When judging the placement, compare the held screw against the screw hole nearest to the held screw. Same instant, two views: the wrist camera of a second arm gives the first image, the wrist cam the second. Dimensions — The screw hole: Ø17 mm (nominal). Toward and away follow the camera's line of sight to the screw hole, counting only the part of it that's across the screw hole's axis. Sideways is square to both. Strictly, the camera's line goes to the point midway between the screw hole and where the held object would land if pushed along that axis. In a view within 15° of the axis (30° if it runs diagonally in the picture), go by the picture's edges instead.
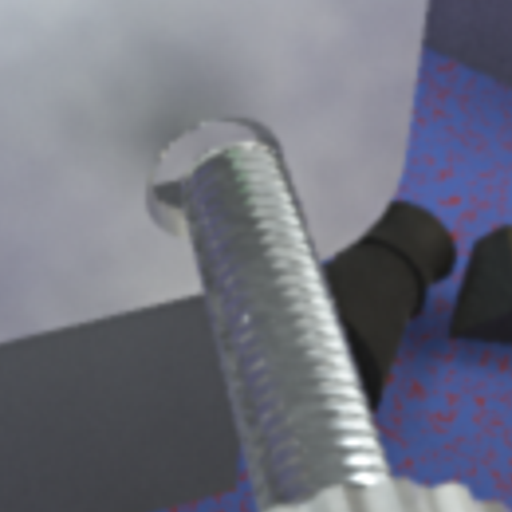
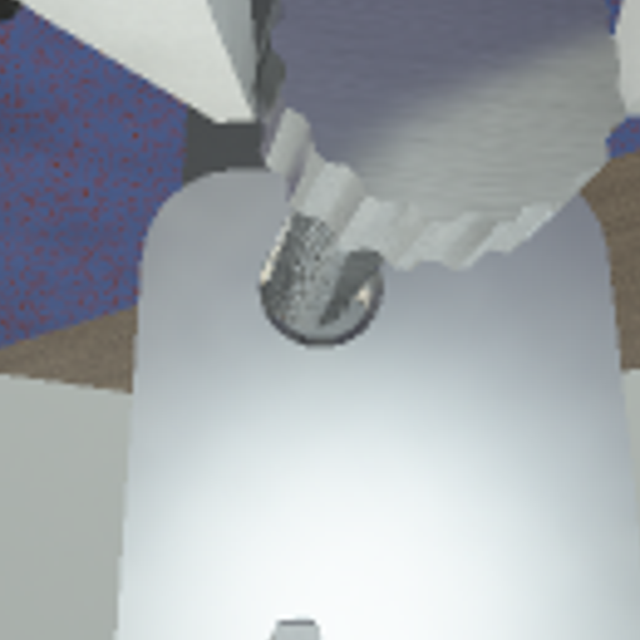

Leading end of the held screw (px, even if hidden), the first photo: [234, 183]
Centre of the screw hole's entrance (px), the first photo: [214, 179]
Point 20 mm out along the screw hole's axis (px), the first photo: [272, 267]
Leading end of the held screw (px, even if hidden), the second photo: [307, 283]
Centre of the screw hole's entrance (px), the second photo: [321, 285]
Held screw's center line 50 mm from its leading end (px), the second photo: [376, 173]
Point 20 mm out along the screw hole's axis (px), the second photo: [318, 250]
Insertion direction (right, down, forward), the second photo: [0.00, 0.43, 0.90]
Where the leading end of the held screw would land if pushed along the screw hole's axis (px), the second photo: [308, 285]
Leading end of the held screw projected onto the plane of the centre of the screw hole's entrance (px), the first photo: [229, 176]
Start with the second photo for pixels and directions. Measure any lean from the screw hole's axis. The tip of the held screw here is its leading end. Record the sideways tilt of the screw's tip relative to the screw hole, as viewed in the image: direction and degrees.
Left, 12.3°
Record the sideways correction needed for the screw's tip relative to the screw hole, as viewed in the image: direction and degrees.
Right, 12.3°
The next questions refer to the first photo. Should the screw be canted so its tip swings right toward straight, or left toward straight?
Left
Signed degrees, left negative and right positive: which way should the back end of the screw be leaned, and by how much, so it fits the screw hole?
+11.3°
